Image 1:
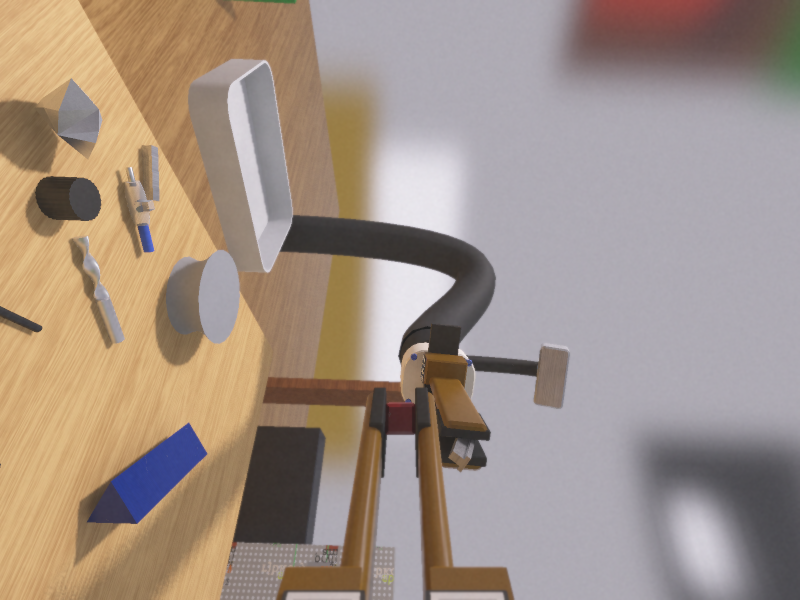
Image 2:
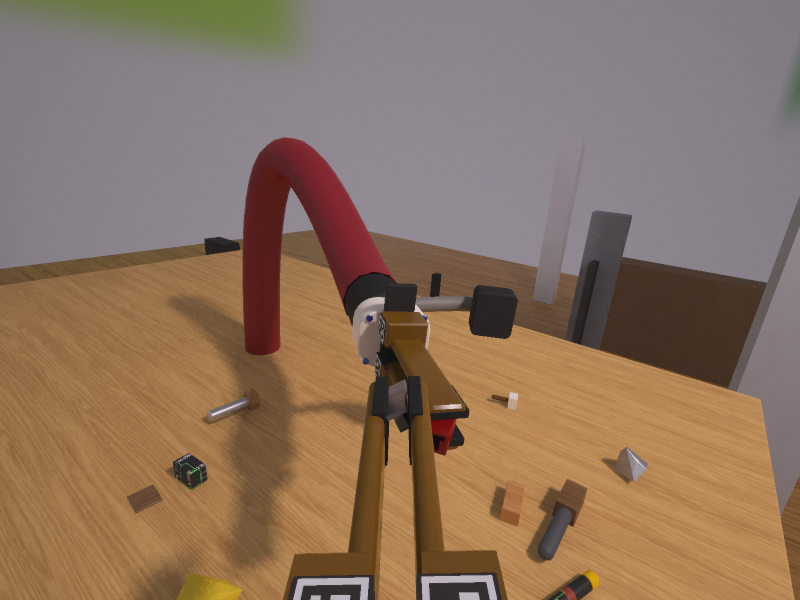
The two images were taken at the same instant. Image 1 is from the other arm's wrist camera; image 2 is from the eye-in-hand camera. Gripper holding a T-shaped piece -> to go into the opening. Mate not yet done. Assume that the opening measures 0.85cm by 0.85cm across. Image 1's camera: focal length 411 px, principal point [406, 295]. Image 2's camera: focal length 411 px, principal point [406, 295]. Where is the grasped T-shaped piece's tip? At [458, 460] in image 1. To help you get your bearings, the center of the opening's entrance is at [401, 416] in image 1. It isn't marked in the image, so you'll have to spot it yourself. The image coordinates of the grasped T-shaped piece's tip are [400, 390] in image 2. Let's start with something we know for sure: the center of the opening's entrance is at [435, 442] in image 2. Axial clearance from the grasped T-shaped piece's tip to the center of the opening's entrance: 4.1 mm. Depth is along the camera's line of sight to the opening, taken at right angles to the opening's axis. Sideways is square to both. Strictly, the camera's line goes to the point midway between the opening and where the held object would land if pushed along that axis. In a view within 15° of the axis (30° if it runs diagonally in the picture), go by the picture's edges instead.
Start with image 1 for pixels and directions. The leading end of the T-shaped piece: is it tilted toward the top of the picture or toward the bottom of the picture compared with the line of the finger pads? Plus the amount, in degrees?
0.0°

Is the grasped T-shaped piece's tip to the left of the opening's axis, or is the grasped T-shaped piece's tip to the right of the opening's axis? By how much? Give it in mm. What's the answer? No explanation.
25.0 mm right

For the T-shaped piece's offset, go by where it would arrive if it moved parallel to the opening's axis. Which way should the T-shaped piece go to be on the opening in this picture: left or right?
left

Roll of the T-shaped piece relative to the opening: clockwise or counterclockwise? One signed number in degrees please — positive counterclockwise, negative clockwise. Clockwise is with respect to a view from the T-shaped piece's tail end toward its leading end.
35.4

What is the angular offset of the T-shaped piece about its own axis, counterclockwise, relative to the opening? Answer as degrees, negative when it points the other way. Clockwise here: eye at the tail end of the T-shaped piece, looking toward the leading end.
35.4

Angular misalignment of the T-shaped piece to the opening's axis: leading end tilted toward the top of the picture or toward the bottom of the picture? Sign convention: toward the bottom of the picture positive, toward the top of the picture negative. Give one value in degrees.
15.8

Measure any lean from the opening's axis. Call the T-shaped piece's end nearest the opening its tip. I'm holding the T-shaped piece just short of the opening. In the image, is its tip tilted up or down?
Down

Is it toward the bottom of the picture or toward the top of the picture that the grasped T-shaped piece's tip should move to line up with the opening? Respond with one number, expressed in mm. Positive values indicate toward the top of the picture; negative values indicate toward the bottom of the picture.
18.6

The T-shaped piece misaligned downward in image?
Yes

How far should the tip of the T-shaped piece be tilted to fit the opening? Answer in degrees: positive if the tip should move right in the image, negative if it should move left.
+14.8°

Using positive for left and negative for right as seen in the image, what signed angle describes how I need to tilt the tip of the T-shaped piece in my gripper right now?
-14.8°
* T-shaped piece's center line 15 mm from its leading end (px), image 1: [462, 446]
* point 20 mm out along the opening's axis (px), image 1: [401, 414]
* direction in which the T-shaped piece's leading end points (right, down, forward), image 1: [-0.26, 0.04, -0.97]
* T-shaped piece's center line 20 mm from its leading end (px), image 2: [400, 404]
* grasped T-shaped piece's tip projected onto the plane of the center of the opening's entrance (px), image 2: [403, 386]
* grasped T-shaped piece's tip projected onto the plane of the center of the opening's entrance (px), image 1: [459, 461]
